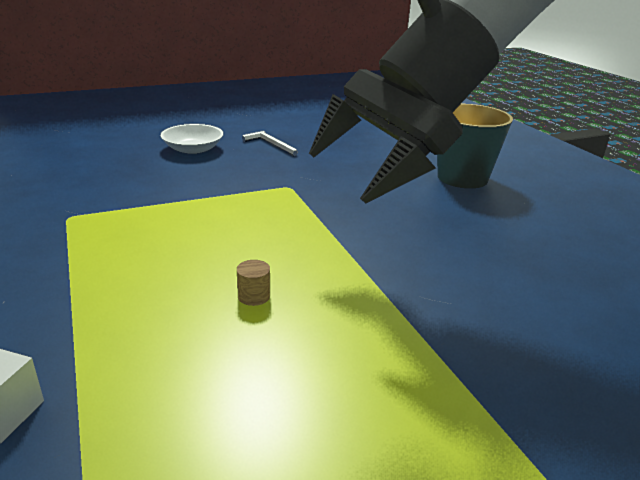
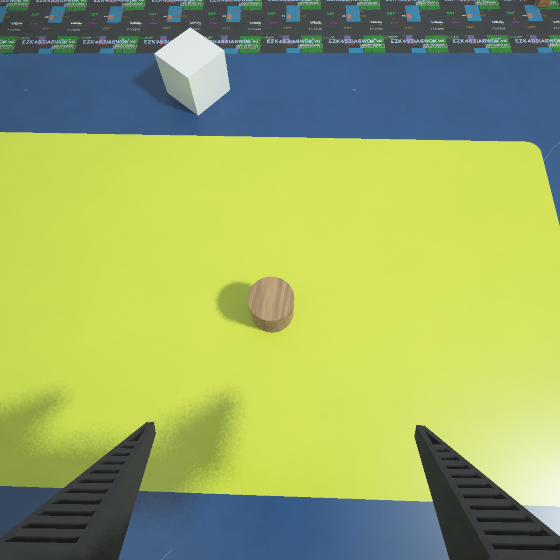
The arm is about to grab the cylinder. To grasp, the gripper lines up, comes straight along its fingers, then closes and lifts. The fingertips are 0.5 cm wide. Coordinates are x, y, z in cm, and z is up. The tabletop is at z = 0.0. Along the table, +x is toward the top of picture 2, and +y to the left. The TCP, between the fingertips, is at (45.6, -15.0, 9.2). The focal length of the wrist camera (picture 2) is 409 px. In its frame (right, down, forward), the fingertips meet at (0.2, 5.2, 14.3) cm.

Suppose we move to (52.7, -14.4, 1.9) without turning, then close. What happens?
It's held firmly, and lifts cleanly.

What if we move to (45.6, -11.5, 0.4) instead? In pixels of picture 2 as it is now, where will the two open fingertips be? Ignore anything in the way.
(138, 433) and (303, 434)

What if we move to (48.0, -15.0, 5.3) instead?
(185, 376) and (384, 377)

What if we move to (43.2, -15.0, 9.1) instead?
(147, 504) and (423, 508)

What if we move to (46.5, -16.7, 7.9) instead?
(211, 405) and (448, 408)

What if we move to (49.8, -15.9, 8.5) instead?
(195, 317) and (421, 319)
